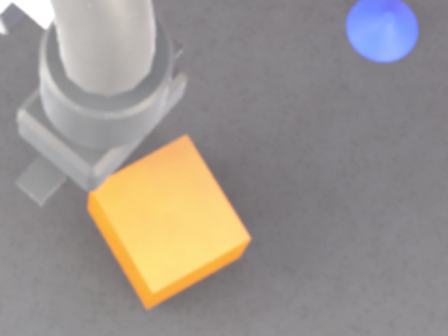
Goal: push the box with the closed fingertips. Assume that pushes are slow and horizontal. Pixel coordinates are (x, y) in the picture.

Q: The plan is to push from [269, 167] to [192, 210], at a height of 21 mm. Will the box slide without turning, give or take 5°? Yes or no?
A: Yes

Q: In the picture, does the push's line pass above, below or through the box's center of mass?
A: Through it

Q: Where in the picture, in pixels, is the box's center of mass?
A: [166, 223]

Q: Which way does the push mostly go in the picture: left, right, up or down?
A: left
